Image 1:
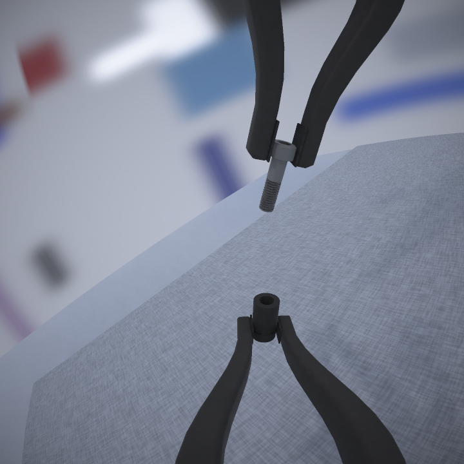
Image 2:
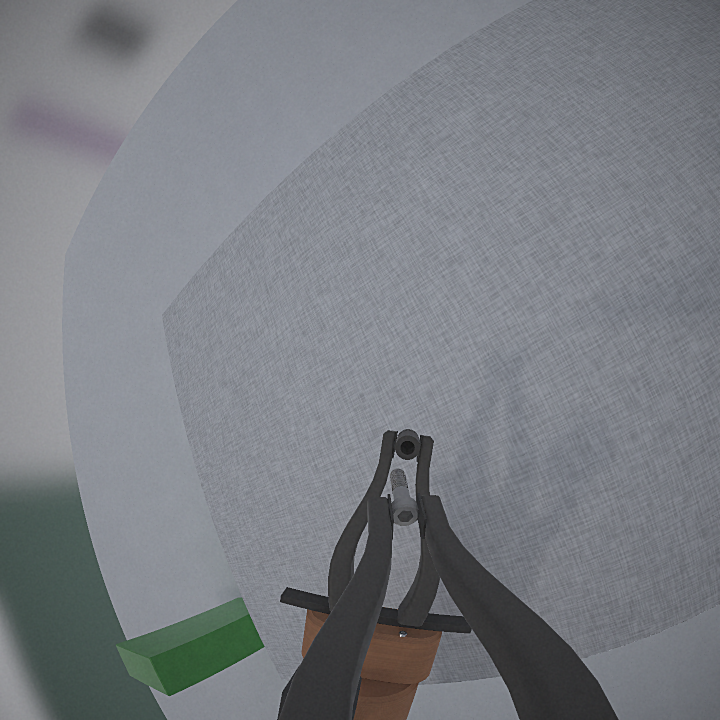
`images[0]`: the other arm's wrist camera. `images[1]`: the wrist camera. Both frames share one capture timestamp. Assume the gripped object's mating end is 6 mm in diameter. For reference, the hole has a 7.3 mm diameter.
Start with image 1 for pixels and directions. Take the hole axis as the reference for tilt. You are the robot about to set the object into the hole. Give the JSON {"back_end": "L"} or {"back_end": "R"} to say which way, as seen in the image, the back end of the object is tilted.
{"back_end": "R"}
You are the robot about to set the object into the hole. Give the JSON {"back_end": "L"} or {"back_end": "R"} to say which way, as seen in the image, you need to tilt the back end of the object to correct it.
{"back_end": "L"}
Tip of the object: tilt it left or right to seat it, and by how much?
Right by 12°
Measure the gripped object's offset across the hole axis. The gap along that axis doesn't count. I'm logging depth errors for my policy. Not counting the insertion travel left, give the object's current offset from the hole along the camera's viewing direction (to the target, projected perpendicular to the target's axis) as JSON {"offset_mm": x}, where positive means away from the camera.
{"offset_mm": -2.8}
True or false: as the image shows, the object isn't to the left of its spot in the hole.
False
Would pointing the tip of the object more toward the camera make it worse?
No
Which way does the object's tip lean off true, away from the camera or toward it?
Away
